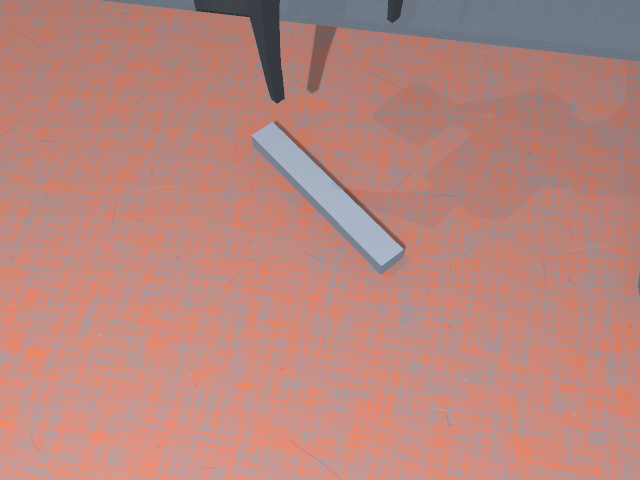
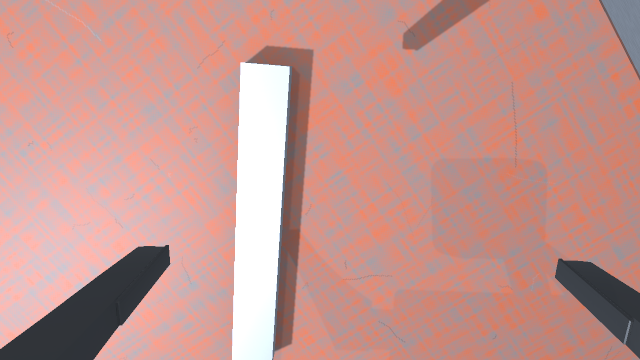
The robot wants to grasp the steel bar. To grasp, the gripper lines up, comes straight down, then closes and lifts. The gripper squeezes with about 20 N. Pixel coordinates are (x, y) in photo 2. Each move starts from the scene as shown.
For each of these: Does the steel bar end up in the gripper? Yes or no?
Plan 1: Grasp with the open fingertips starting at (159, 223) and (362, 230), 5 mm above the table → Yes
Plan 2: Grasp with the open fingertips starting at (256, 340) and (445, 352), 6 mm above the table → No
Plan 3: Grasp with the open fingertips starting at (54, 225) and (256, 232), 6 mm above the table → No
